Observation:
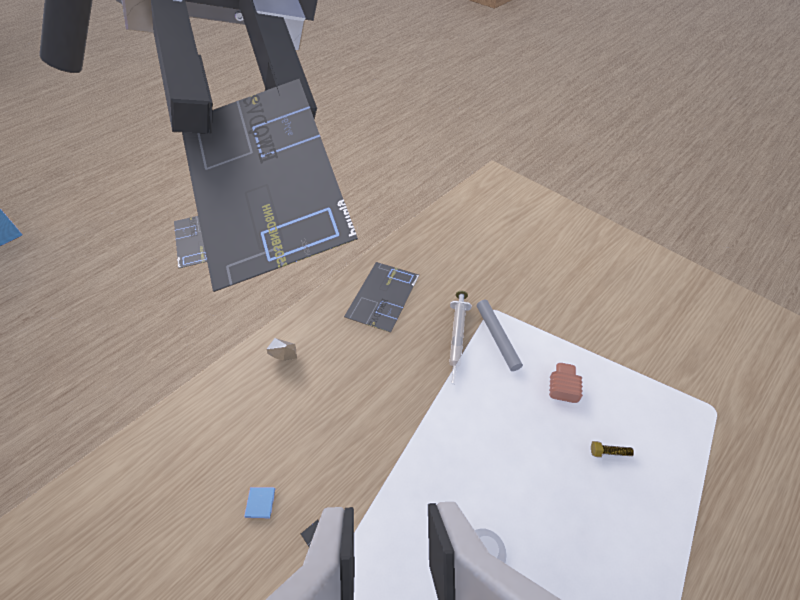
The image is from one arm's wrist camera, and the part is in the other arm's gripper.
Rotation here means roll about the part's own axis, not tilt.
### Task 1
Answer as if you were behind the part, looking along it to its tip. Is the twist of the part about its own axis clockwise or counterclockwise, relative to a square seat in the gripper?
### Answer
Clockwise
